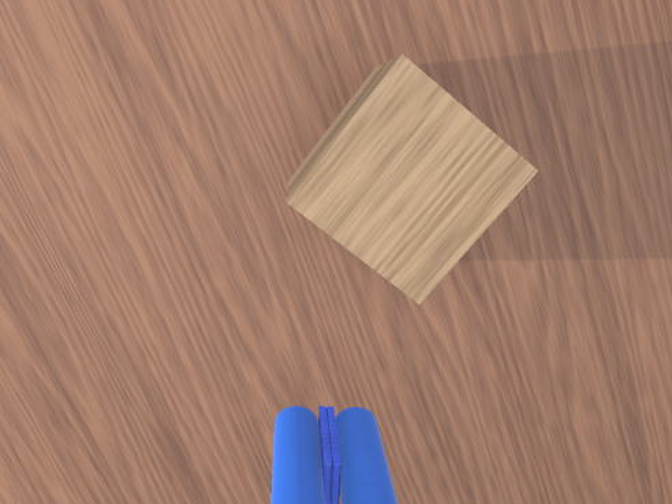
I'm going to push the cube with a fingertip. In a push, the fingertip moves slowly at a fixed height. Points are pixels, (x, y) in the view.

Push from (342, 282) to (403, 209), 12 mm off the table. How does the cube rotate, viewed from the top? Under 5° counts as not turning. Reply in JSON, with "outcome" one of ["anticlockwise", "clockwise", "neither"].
{"outcome": "anticlockwise"}
